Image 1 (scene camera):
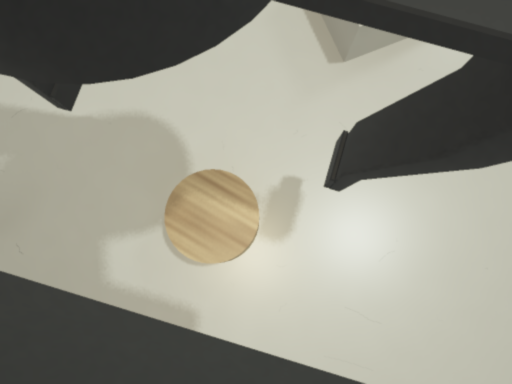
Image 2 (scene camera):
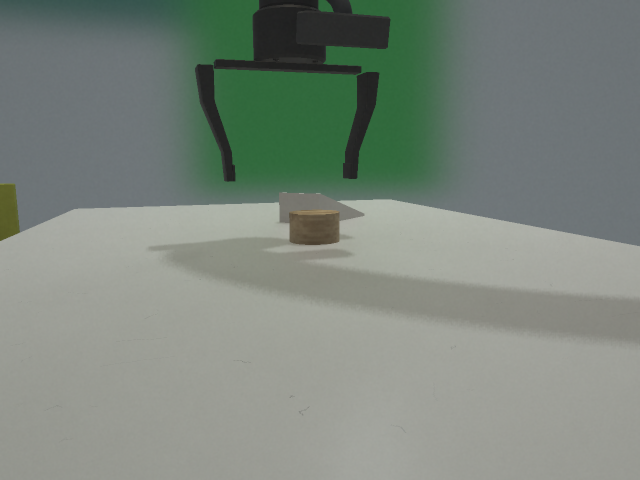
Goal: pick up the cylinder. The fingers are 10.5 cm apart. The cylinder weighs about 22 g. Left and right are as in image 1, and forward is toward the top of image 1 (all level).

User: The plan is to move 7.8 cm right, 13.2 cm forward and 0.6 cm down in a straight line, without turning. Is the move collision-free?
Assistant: Yes.
